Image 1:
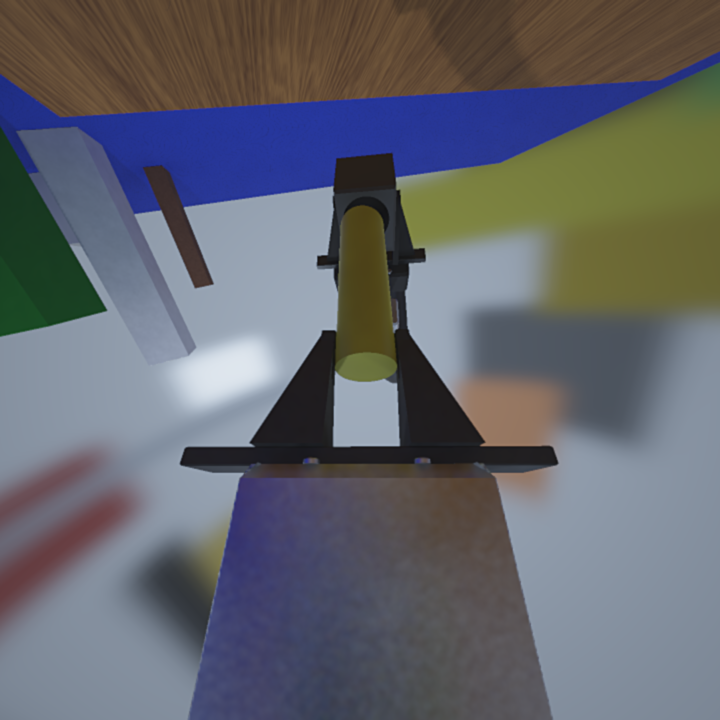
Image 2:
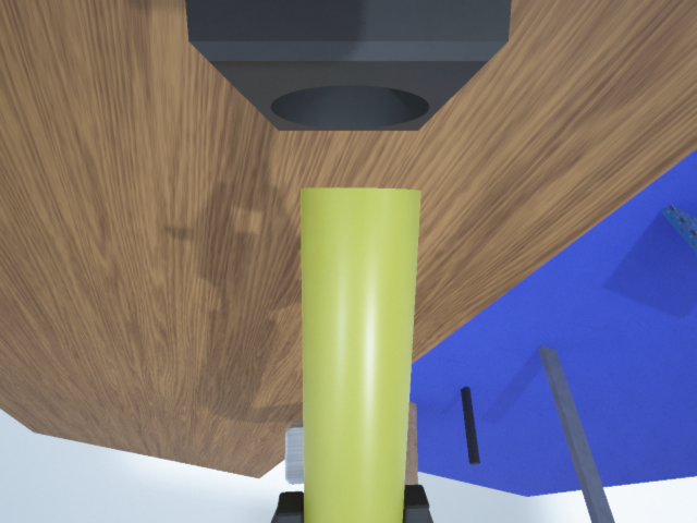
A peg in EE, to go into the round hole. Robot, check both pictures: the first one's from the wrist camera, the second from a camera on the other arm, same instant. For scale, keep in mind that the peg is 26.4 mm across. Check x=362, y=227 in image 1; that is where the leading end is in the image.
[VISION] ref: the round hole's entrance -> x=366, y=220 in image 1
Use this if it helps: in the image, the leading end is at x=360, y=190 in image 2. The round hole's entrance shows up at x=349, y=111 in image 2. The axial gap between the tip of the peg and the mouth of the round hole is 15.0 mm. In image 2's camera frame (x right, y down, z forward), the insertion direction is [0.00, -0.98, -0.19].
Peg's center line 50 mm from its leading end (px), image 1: x=363, y=285
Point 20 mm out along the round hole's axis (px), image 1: x=366, y=239
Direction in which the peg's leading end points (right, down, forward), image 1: [-0.01, -0.87, 0.50]
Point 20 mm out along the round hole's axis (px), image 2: x=349, y=213
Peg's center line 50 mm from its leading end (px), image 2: x=355, y=393
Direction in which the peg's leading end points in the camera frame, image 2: [0.02, -0.98, -0.18]
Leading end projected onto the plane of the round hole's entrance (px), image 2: x=360, y=118
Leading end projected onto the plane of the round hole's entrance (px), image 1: x=362, y=213
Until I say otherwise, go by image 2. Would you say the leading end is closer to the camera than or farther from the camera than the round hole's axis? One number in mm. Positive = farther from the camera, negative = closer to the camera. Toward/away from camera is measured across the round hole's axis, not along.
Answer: 5.2
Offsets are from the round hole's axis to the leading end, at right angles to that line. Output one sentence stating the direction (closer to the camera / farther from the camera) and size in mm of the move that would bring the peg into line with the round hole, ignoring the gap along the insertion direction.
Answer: Move it 5.2 mm closer to the camera.
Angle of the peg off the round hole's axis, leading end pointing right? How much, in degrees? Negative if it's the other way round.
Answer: 1
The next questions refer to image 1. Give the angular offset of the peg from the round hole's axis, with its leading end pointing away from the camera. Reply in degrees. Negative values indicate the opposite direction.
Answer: 0
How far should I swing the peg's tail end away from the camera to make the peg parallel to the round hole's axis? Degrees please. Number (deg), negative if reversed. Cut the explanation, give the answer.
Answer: 0
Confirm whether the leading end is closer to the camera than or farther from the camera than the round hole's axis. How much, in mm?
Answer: Closer, 4.9 mm
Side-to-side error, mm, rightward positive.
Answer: -2.7 mm
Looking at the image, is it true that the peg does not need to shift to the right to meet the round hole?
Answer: No
